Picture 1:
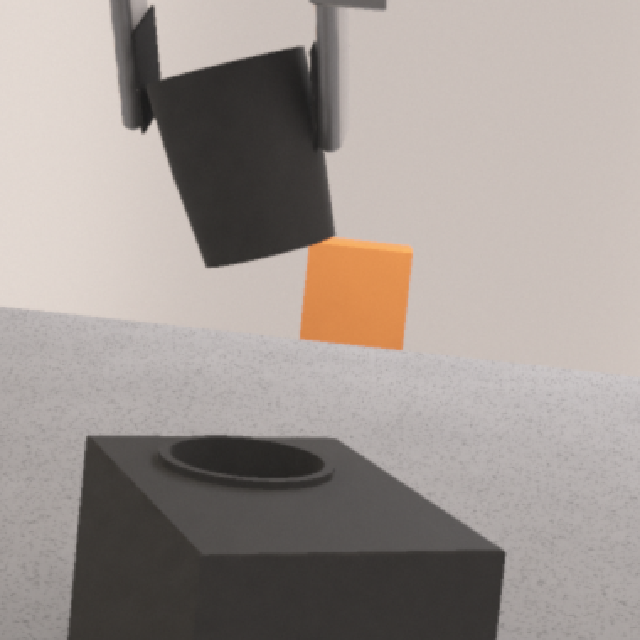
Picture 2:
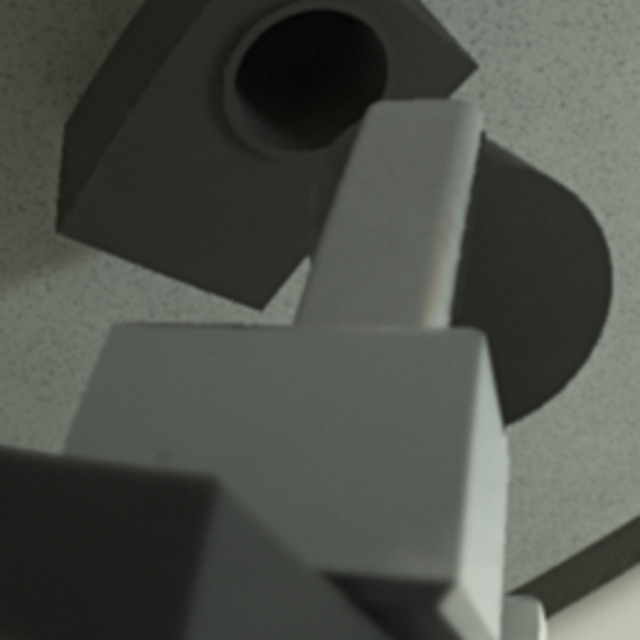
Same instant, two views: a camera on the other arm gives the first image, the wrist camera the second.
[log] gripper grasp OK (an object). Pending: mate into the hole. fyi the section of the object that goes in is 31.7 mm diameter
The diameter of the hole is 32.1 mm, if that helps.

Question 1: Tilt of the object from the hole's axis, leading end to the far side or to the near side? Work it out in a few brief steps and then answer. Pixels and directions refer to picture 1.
If it were straight, the object would be seen about 83° from end-on
It's seen about 85° from end-on
Its rear end leans 85 - 83 = 2° to the far side, so its leading end points to the near side
Final answer: near side

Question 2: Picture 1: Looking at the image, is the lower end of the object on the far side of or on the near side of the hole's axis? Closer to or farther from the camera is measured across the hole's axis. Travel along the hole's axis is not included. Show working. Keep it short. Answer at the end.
Picture 1: leading end at (270, 250), hole at (247, 456)
Picture 2: leading end at (399, 196), hole at (312, 83)
Let g be the gap along the axis, d the offset away from picture 1's camera, and s the offset to the right in picture 1
s ≈ 0.7 mm
In picture 1 it looks 42.0 mm out along the axis: 0.97 g + 0.24 d = 42.0
In picture 2 it looks 4.6 mm across the axis (right is positive): 0.99 d + 0.11 s = 4.6
Solving: g = 42.2 mm, d = 4.6 mm
Final answer: far side

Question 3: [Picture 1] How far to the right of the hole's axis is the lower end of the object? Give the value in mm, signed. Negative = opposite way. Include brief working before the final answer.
Leading end at (270, 250), hole at (247, 456)
Gap along the axis ≈ 42.2 mm
Pushed straight in, it lands at (250, 451)
Its miss has a component of 3.3 px right
Scale that way ≈ 4.85 px/mm
Offset = 3.3 / 4.85 = 0.7 mm
Final answer: 0.7

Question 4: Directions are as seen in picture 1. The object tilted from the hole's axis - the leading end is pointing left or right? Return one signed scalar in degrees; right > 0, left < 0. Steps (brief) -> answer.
Leading end at (270, 250)
30 mm back along its center line: (235, 109)
If it were straight, that would be at (285, 105)
The difference has a component of 49.2 px left
At about 4.89 px/mm, that's 49.2 / 4.89 = 10.1 mm
Its rear end leans asin(10.1 / 30) = 20° that way, so its leading end points right
Final answer: 20
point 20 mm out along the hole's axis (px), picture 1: (256, 360)
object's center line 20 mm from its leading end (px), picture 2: (430, 245)
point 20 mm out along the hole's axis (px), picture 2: (336, 135)
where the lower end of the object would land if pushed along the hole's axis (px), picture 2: (333, 74)

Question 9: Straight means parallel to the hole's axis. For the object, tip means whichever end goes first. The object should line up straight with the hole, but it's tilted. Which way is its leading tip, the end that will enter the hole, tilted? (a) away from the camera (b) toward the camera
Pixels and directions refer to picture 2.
a
